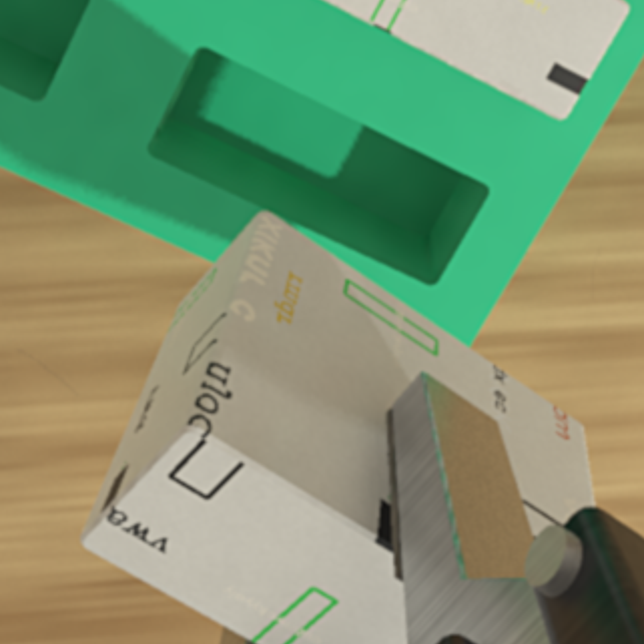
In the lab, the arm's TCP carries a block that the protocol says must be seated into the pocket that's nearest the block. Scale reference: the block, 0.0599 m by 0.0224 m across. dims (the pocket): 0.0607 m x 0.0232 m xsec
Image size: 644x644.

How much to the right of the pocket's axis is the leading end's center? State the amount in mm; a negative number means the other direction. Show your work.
Leading end at (385, 367), pocket at (321, 170)
Gap along the axis ≈ 42.9 mm
Pushed straight in, it lands at (379, 245)
Its miss has a component of 60.1 px right
Scale that way ≈ 5.32 px/mm
Offset = 60.1 / 5.32 = 11.3 mm
Final answer: 11.3
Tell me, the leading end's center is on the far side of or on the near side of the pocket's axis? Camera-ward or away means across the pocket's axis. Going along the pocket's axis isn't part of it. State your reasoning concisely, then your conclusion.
Leading end at (385, 367), pocket at (321, 170)
Gap along the axis ≈ 42.9 mm
Pushed straight in, it lands at (379, 245)
Its miss has a component of 74.3 px to the far side
Scale that way ≈ 4.96 px/mm
Offset = 74.3 / 4.96 = 15.0 mm
Final answer: Far side
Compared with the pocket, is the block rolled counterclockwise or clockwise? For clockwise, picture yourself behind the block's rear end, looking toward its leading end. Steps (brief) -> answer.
Across its leading end, its midline runs from (221, 259) to (535, 466)
Matched to the pocket, that would run from (203, 285) to (555, 444)
So it's rolled about 10° clockwise
Final answer: Clockwise
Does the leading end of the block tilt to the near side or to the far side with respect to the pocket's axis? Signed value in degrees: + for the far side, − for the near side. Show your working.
If it were straight, the block would be seen about 31° from end-on
It's seen about 41° from end-on
Its rear end leans 41 - 31 = 10° to the far side, so its leading end points to the near side
Final answer: -10
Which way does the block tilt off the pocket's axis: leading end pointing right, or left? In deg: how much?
Right, 5°
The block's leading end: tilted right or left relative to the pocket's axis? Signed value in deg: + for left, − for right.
-5
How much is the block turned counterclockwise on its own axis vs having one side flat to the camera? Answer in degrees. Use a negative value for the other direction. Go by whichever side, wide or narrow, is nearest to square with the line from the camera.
-33
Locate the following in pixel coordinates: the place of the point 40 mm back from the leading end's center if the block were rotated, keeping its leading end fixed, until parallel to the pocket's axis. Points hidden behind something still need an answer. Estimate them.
(394, 565)
